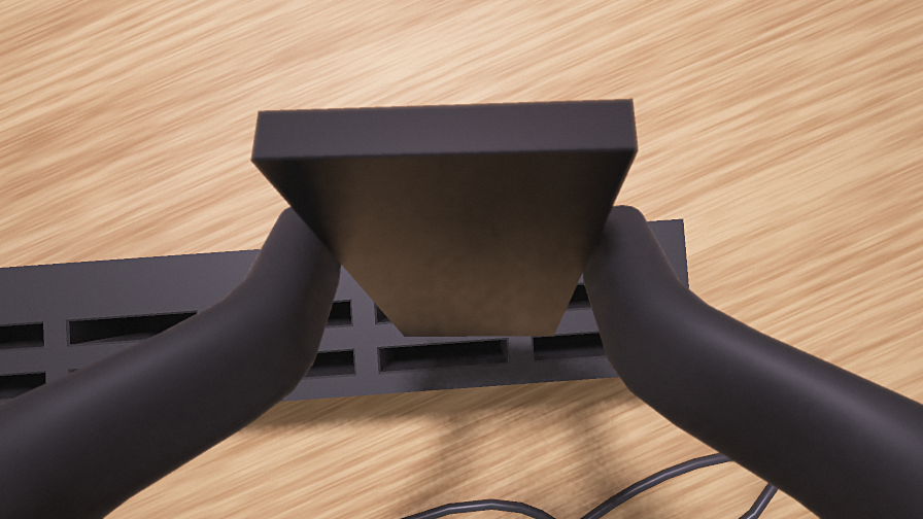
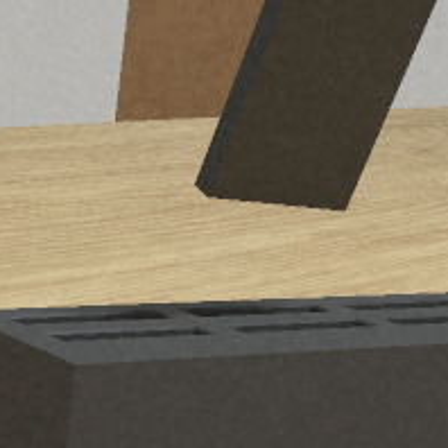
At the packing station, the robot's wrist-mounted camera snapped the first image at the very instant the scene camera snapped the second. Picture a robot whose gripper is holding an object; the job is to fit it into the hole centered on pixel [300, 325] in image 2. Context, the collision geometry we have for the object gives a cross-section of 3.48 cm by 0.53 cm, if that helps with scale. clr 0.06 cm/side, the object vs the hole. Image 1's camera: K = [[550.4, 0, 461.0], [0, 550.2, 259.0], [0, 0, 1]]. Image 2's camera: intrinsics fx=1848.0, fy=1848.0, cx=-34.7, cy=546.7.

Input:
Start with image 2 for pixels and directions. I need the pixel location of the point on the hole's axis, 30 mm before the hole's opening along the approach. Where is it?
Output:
(323, 178)
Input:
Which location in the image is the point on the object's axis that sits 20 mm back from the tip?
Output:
(308, 106)
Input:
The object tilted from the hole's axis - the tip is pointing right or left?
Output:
left
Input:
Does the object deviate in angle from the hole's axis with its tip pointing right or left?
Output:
left
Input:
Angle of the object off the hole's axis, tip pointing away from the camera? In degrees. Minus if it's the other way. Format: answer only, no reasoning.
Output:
11
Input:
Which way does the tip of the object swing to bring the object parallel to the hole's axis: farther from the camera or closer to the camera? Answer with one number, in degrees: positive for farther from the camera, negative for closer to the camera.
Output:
-11
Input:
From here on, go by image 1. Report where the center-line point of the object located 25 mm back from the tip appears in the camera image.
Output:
(472, 297)
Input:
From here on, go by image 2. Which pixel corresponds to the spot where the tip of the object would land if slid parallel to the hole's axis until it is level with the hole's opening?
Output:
(253, 322)
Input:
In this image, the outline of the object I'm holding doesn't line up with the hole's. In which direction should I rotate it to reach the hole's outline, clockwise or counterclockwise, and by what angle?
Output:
Counterclockwise, 4°.
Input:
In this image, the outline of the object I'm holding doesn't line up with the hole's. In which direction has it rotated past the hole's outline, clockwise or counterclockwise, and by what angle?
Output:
Clockwise, 4°.
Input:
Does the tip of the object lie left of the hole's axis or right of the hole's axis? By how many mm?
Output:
9.7 mm left
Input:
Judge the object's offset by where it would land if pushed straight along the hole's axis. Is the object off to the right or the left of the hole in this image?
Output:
The left
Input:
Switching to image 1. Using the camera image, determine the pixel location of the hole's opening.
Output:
(440, 306)
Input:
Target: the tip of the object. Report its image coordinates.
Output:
(478, 325)
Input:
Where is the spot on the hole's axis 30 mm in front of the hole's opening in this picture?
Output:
(435, 313)
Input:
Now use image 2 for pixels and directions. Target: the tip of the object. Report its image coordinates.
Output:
(271, 198)
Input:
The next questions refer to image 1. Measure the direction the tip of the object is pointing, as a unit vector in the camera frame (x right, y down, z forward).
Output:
[0.07, 0.32, 0.94]
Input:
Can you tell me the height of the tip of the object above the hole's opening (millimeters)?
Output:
25.3
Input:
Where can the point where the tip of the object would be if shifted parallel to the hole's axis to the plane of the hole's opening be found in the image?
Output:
(475, 317)
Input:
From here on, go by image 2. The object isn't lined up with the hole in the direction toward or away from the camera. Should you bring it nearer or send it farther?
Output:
Farther
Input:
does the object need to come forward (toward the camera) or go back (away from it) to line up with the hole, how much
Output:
back, 3.7 mm
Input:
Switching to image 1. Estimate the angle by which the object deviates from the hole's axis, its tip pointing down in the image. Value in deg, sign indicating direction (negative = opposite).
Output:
17
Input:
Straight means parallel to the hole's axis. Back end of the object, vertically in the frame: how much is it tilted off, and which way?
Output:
17°, up
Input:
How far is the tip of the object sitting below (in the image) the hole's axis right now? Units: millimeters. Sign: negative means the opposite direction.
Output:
3.0
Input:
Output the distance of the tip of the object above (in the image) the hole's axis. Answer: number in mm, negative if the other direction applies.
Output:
-3.0
